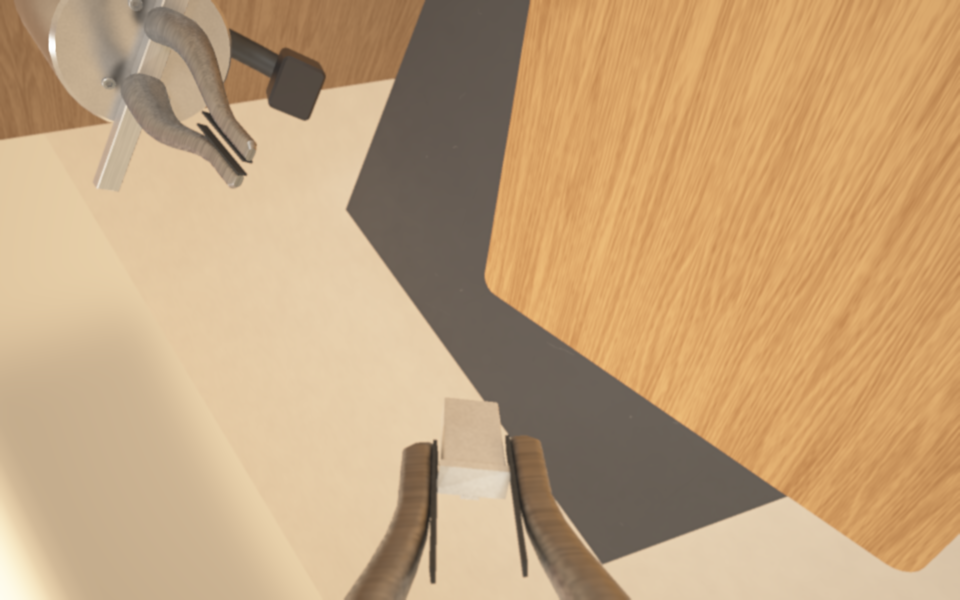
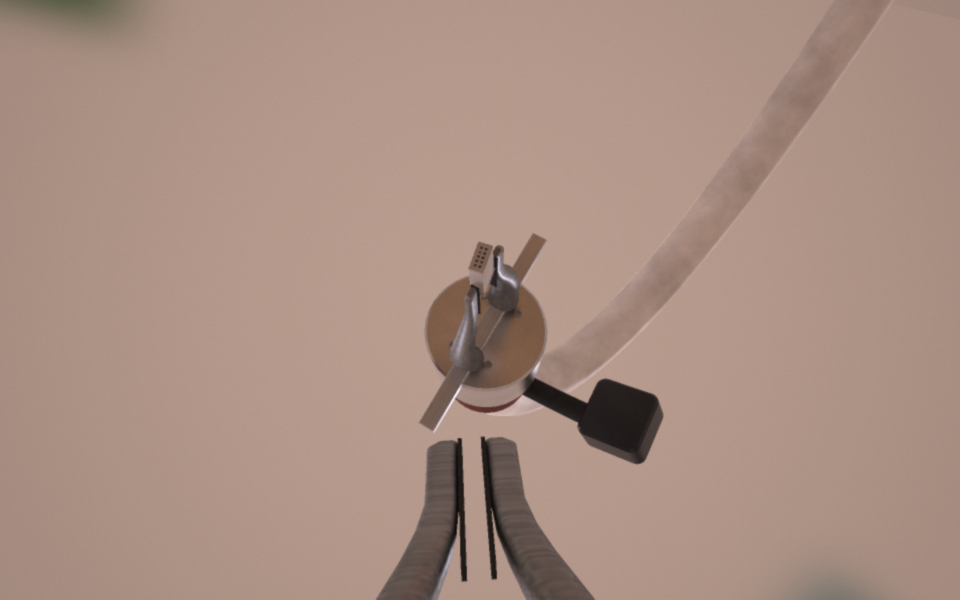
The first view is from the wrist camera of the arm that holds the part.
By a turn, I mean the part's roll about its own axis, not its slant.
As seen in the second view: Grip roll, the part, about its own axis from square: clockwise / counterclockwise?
counterclockwise
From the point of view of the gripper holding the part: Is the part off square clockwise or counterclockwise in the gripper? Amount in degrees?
clockwise, 11 degrees
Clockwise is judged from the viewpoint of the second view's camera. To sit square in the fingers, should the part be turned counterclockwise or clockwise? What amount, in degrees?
clockwise, 11 degrees
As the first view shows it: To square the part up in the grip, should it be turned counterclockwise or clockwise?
counterclockwise
